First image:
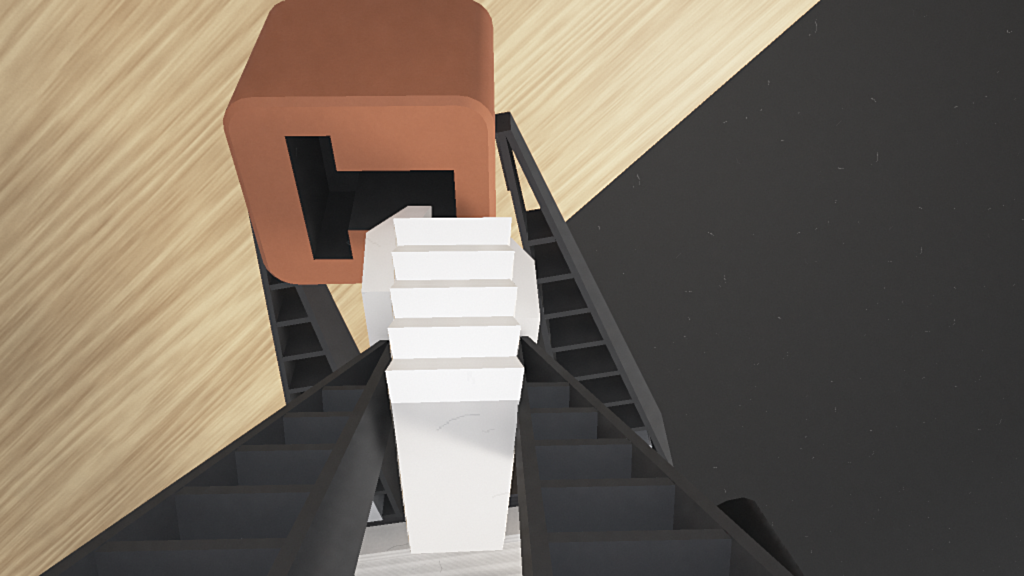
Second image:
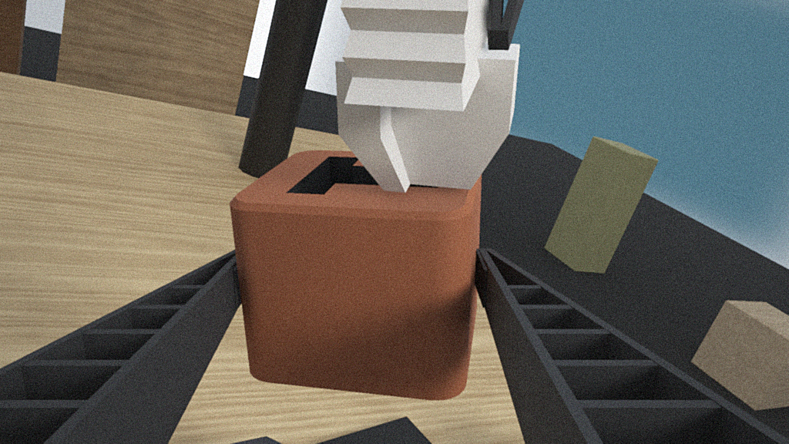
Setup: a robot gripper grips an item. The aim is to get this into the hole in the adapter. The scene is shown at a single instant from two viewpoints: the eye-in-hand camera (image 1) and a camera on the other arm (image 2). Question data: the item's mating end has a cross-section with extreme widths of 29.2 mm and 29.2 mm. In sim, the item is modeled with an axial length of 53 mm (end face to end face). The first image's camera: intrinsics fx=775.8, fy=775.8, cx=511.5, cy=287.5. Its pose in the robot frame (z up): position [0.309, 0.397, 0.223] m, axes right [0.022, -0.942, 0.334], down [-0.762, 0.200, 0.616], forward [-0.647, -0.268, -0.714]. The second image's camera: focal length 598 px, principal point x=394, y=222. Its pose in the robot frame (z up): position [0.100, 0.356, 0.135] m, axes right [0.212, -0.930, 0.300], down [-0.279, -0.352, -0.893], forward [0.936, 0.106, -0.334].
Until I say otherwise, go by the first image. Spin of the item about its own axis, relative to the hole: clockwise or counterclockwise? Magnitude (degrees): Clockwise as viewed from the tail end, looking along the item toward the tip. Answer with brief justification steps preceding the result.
Across its tip, its midline runs from x=410, y=235 to x=493, y=235
Matched to the hole, that would run from x=410, y=236 to x=493, y=233
So it's rolled about 2° clockwise
Answer: Clockwise, 2°
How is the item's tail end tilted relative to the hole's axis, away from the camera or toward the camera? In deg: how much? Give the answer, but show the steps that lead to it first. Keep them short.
If it were straight, the item would be seen about 41° from end-on
It's seen about 47° from end-on
Its tail end leans 47 - 41 = 6° away from the camera, so its tip points toward the camera
Answer: Away, 6°
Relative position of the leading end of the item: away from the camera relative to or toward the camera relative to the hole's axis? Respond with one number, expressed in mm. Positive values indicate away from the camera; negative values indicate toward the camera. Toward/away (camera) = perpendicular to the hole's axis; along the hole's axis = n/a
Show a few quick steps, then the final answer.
The first image: tip at x=452, y=235, hole at x=378, y=201
The second image: tip at x=432, y=178, hole at x=374, y=175
Let g be the gap along the axis, d the offset away from the first image's camera, and s the offset to the right in the first image
s ≈ 14.8 mm
In the first image it looks 4.1 mm out along the axis: 0.63 g + 0.78 d - 0.06 s = 4.1
In the second image it looks -0.9 mm out along the axis: 0.96 g - 0.26 d - 0.11 s = -0.9
Solving: g = 2.0 mm, d = 4.7 mm
Answer: +4.7
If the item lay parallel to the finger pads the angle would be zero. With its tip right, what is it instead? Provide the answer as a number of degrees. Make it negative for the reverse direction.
-2
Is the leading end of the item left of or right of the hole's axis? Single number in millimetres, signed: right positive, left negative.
+14.8
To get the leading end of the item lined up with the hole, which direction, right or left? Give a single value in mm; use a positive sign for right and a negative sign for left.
-14.8
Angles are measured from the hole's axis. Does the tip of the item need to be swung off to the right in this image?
Yes.
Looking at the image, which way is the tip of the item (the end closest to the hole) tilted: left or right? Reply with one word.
left
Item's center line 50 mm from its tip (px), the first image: x=456, y=470
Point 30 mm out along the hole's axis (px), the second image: x=369, y=31
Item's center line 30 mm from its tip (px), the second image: x=437, y=23
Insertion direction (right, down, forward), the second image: [0.02, 0.94, 0.35]
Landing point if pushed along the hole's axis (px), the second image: x=432, y=187
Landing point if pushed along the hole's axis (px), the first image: x=452, y=228
